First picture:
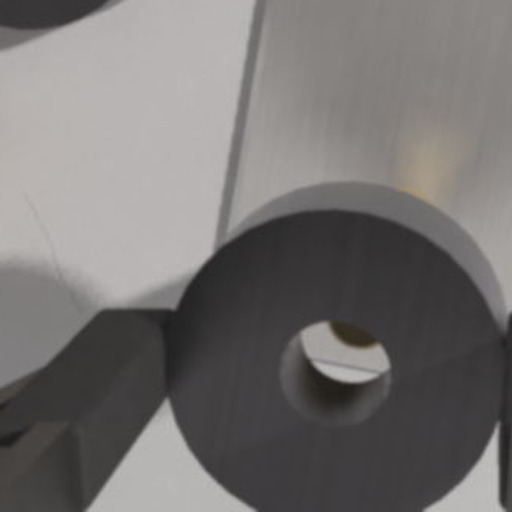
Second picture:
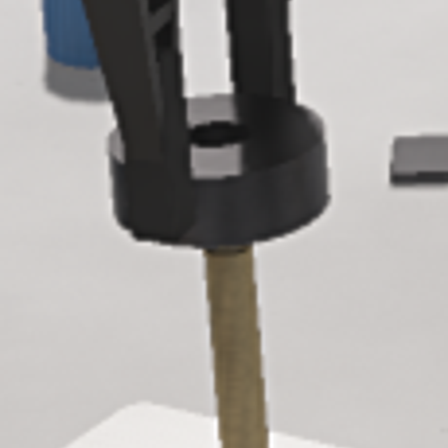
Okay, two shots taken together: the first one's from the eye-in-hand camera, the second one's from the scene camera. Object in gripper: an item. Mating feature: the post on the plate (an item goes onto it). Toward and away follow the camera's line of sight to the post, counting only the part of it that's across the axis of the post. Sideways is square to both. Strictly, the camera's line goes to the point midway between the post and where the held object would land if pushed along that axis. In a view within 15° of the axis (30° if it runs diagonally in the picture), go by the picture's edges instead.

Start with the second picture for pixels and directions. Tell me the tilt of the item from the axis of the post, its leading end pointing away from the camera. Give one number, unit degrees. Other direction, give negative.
0
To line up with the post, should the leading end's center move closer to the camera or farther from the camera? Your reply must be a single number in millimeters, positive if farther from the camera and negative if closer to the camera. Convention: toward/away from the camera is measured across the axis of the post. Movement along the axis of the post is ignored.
-0.2
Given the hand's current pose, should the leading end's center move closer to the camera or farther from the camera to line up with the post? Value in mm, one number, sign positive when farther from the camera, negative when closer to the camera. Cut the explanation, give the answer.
-0.2
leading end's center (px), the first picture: (352, 333)
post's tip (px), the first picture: (360, 318)
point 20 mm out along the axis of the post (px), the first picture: (328, 395)
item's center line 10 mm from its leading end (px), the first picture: (336, 372)
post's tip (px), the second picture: (227, 242)
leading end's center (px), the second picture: (221, 205)
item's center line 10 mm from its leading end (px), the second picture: (216, 138)
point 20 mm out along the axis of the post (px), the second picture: (216, 108)
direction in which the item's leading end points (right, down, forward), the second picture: [0.11, 0.95, 0.30]
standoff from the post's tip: 5.6 mm
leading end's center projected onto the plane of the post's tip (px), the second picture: (224, 242)
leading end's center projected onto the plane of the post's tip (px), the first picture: (360, 314)
